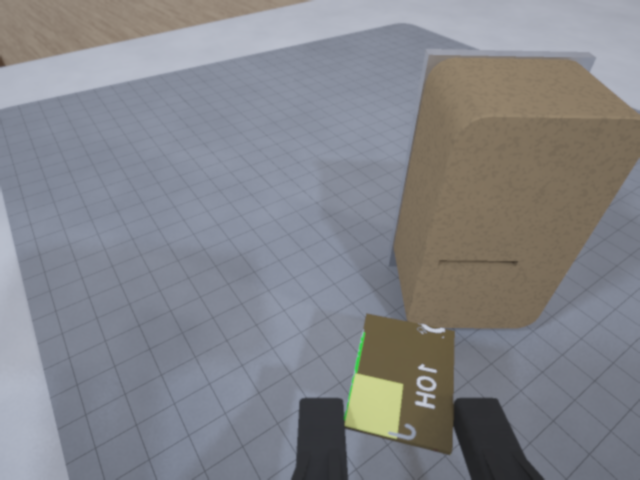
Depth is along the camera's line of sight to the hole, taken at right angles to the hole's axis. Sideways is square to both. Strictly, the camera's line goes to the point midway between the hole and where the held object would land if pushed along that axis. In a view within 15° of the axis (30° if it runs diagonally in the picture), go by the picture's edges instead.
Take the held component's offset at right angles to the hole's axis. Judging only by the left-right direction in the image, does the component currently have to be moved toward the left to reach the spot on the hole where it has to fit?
No
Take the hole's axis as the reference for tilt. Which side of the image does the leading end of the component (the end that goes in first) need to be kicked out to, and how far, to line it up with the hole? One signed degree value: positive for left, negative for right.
13°
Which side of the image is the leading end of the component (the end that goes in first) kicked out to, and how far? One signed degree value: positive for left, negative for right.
-13°
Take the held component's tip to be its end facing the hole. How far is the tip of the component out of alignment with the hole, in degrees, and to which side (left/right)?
13 degrees, right
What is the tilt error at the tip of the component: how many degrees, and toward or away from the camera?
5° away from the camera
